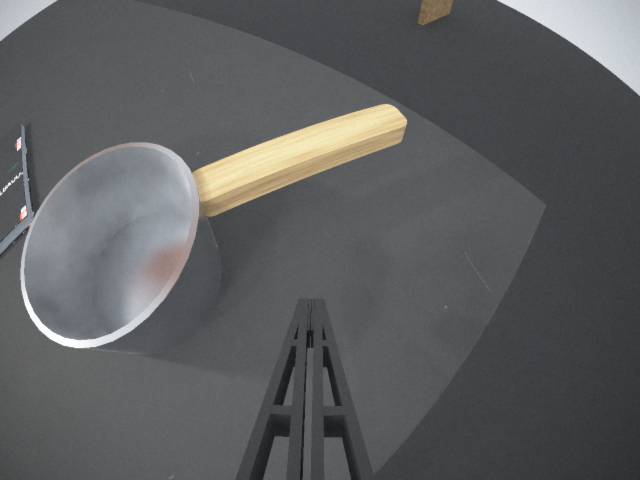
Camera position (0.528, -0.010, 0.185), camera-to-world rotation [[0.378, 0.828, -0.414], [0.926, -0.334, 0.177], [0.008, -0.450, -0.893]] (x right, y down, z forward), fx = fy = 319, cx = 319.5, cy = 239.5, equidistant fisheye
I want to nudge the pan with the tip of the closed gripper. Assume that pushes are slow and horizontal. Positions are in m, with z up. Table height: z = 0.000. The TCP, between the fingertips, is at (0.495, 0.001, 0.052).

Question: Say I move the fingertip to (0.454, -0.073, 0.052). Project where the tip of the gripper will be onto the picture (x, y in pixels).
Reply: (141, 280)

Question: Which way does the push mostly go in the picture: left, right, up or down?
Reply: left

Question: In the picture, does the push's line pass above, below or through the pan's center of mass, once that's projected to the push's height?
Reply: Below it

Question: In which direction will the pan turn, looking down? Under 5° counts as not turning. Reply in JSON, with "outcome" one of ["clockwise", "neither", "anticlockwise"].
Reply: {"outcome": "clockwise"}

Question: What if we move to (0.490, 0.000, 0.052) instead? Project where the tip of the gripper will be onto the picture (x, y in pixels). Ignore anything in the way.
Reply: (304, 296)

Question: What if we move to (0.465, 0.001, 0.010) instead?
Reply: (293, 278)

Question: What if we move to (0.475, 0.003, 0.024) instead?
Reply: (302, 284)

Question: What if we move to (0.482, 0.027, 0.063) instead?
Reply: (356, 250)

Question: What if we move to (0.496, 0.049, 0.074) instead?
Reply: (422, 249)

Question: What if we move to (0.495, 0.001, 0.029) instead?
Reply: (311, 319)

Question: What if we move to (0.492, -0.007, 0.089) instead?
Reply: (282, 279)
